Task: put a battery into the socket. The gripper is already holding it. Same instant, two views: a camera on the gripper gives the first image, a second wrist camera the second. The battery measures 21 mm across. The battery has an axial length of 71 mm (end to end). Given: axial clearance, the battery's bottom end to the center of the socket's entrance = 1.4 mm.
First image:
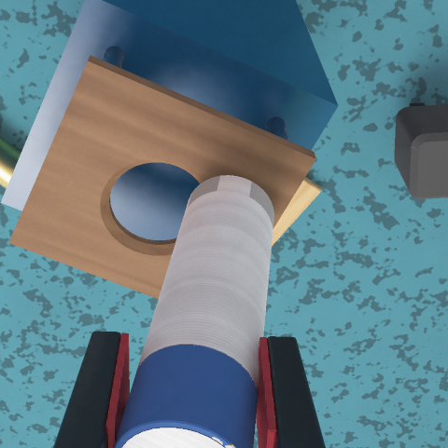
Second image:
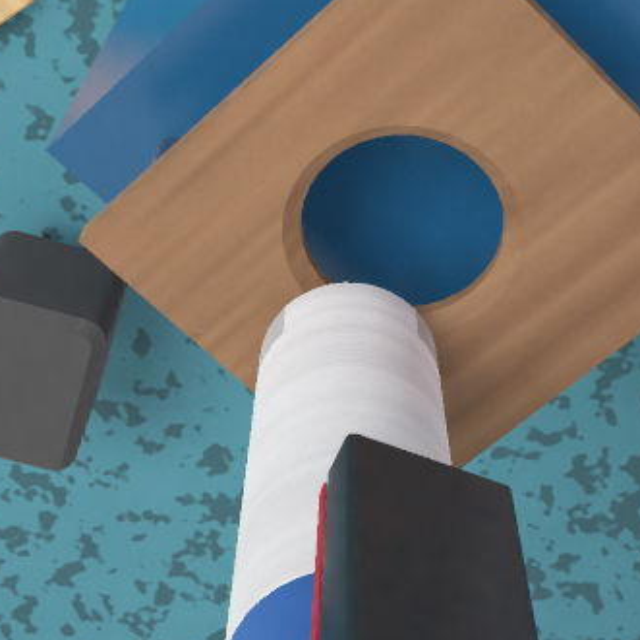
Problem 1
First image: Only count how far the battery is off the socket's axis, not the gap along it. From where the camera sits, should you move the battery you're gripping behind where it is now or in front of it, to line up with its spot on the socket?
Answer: Behind
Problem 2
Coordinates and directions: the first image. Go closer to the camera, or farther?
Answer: Farther.
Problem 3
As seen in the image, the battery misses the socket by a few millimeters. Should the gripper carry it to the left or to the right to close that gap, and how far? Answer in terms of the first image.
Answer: To the left, 18 mm
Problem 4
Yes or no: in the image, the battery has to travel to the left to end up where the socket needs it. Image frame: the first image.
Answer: Yes
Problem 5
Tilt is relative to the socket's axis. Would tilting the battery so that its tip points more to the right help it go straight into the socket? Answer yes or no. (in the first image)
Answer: no
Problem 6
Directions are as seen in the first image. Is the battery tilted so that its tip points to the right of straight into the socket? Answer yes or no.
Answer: yes
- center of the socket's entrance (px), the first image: (157, 208)
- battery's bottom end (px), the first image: (230, 212)
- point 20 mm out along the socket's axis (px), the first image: (150, 260)
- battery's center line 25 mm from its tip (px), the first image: (217, 279)
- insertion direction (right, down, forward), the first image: [0.01, -0.40, 0.92]
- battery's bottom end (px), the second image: (348, 363)
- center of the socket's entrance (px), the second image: (402, 235)
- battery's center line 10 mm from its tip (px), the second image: (348, 405)
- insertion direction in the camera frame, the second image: [0.03, -0.37, 0.93]
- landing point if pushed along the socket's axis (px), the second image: (349, 356)
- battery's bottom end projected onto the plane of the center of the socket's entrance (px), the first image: (230, 209)
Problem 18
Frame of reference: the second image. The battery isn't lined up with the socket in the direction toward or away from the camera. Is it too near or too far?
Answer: Too far
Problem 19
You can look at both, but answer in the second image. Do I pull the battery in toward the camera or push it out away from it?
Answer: Pull it in toward the camera, 17 mm.
